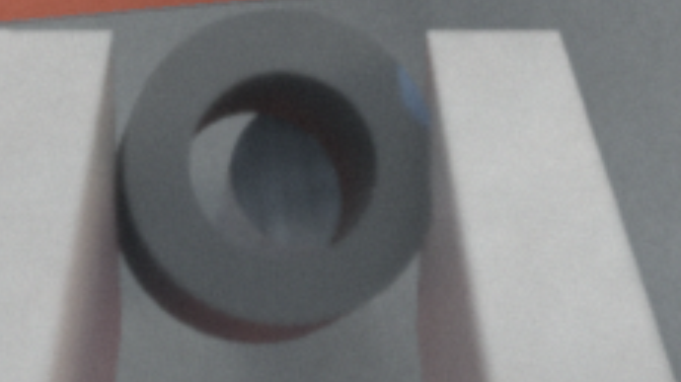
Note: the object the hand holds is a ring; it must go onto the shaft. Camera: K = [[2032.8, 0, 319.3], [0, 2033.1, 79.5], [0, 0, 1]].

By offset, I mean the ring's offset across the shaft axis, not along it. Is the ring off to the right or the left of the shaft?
It's off to the left.
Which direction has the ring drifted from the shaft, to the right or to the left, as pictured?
It has drifted to the left.
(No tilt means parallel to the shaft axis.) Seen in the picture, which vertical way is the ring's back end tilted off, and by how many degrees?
Down, 1.5°
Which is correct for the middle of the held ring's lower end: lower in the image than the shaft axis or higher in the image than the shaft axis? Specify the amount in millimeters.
Lower, 2 mm
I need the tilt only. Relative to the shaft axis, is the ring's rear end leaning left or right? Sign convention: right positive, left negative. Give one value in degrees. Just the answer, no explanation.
4.1
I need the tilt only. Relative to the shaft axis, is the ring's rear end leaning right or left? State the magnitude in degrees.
Right, 4.1°
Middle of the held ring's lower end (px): [255, 198]
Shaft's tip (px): [306, 171]
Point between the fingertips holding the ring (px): [269, 183]
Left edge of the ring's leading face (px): [109, 193]
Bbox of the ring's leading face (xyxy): [109, 56, 397, 344]
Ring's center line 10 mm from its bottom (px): [281, 167]
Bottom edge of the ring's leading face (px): [253, 344]
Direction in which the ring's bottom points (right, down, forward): [-0.17, 0.22, 0.96]
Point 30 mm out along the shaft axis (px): [367, 33]
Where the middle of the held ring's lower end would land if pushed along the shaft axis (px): [253, 204]
